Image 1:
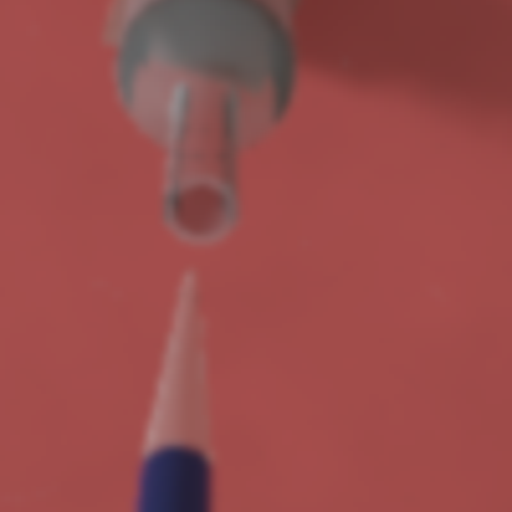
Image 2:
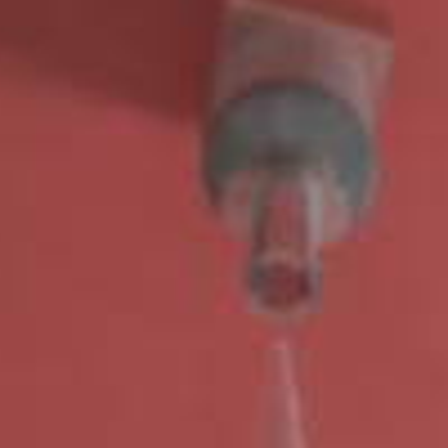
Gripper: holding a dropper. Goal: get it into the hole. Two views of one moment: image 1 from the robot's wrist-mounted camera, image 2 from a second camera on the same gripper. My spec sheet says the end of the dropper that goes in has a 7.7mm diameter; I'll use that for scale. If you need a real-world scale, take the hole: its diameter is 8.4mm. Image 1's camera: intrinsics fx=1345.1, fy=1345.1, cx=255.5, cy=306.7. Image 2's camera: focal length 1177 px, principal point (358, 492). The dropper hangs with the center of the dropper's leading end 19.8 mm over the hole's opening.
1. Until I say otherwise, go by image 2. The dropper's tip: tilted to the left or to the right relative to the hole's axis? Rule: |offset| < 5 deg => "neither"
neither
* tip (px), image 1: (192, 273)
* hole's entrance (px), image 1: (200, 210)
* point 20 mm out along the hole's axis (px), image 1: (198, 275)
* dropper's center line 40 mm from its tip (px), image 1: (178, 451)
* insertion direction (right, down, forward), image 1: [-0.02, -0.51, 0.86]
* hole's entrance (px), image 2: (279, 287)
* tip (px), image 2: (280, 343)
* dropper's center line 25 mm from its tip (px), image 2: (277, 432)
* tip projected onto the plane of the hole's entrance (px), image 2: (284, 287)
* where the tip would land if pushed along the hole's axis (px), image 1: (195, 210)
